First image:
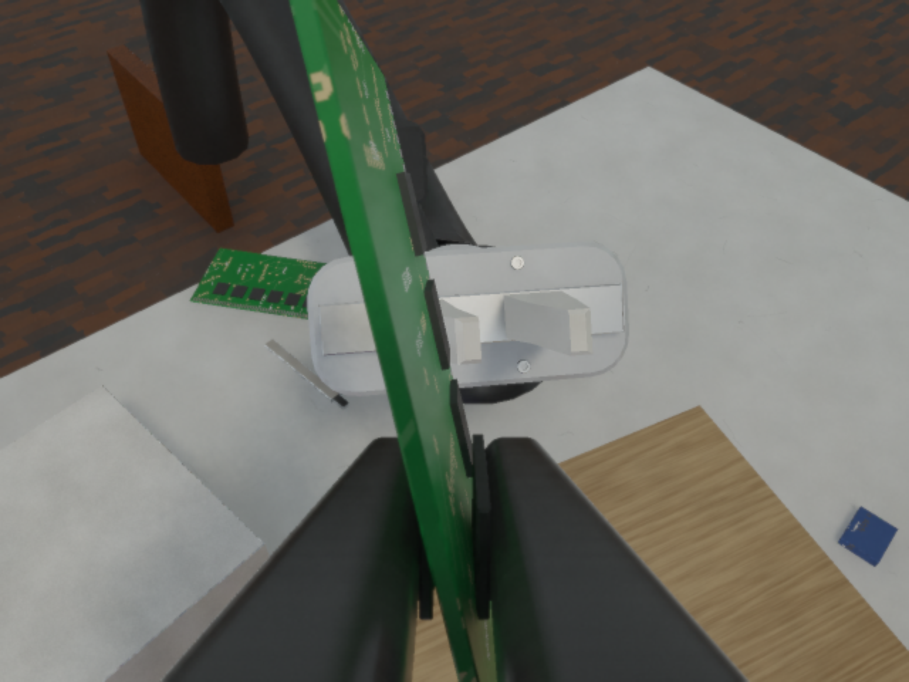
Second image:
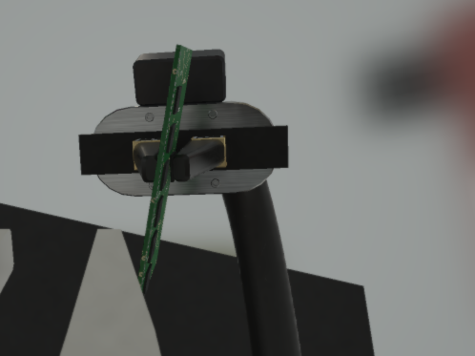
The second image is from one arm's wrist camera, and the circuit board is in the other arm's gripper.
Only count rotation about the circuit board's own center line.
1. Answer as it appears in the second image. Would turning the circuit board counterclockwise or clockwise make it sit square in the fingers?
counterclockwise
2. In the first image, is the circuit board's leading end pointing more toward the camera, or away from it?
away
